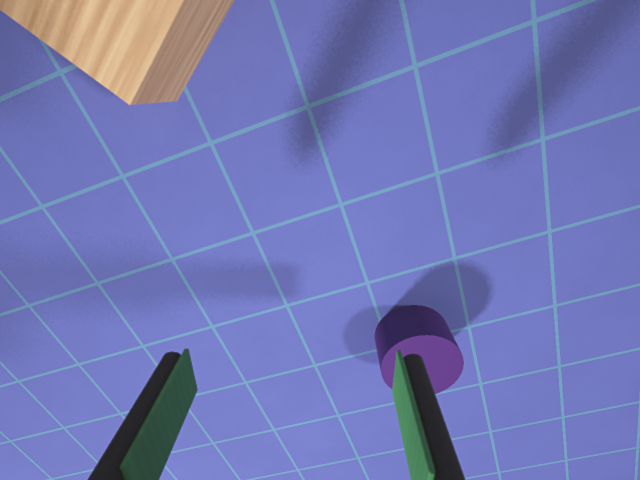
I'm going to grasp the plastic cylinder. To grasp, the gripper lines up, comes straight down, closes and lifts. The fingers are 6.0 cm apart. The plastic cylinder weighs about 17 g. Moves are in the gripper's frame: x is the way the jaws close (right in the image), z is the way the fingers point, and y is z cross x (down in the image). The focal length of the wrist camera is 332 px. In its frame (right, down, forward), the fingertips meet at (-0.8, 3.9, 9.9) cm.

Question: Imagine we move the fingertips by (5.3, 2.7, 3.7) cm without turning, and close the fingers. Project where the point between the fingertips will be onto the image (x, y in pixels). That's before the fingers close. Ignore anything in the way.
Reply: (426, 352)

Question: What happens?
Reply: It's held firmly, and lifts cleanly.
